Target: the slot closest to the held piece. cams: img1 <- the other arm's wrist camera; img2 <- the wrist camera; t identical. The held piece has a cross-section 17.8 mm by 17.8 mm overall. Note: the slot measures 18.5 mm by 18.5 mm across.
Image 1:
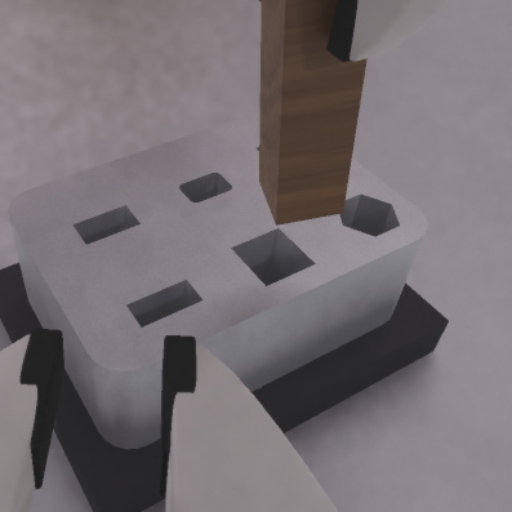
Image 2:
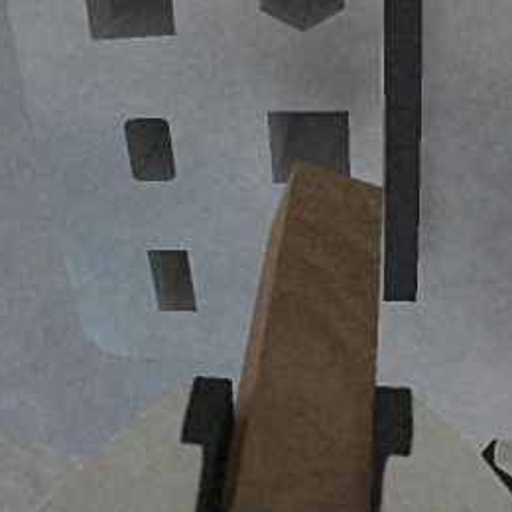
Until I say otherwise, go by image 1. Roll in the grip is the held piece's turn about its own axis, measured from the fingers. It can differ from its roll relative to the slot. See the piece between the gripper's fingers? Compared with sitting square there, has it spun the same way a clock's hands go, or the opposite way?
It has spun the same way as a clock's hands, by 18°.
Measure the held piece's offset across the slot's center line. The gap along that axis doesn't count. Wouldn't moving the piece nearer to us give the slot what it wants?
No
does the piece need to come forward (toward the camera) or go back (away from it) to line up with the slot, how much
back, 4 mm
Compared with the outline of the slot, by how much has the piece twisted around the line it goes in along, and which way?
Clockwise, 21°.
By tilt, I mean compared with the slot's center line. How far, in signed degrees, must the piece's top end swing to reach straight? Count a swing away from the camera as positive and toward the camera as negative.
+5°
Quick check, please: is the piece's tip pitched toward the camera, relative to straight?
No
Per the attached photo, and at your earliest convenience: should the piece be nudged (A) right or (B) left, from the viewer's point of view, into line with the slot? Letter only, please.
B
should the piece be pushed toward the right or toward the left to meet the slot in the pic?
toward the left
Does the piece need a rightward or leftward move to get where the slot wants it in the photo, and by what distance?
Leftward, 4 mm
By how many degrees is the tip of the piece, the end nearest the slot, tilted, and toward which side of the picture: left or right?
5° to the right
